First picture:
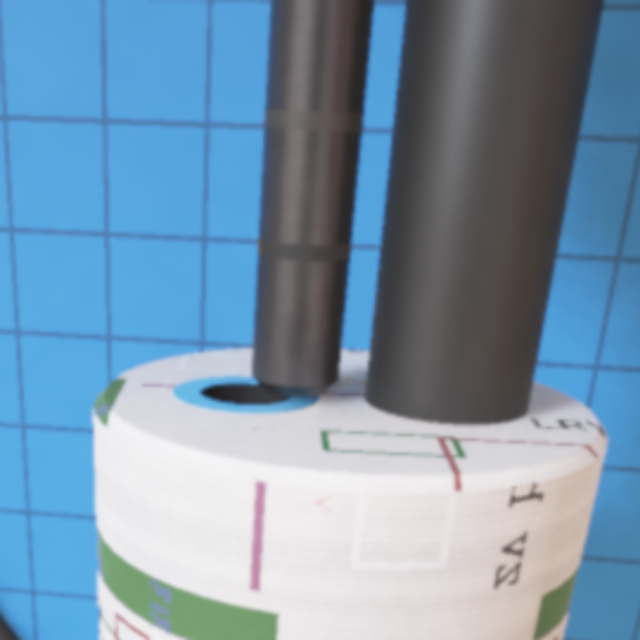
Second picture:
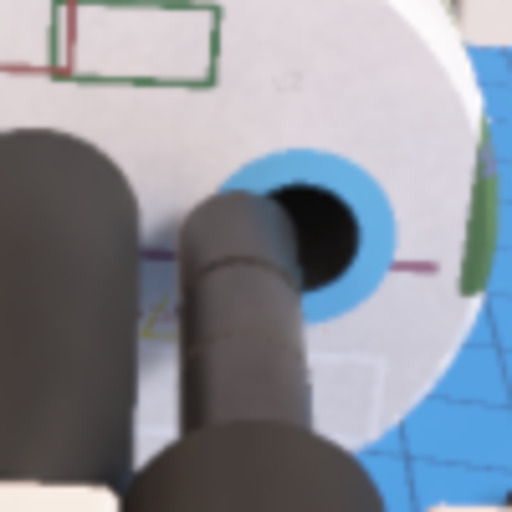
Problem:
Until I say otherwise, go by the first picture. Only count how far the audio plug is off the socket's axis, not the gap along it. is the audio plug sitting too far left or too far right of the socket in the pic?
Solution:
too far right
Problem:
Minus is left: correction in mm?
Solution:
-3.5 mm
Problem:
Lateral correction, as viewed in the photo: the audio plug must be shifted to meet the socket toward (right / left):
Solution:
Left
